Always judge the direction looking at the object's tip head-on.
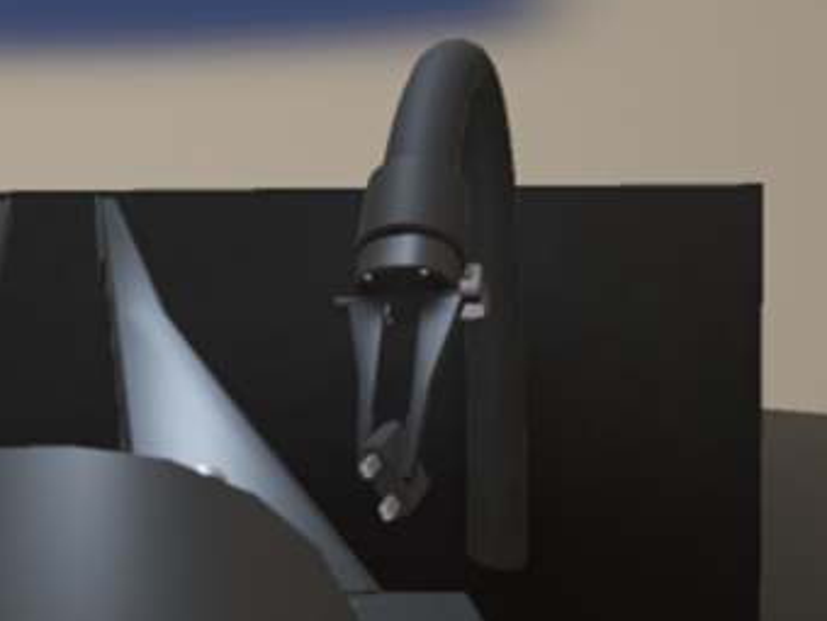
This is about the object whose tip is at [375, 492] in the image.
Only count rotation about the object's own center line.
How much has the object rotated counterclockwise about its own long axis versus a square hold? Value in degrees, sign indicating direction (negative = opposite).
18
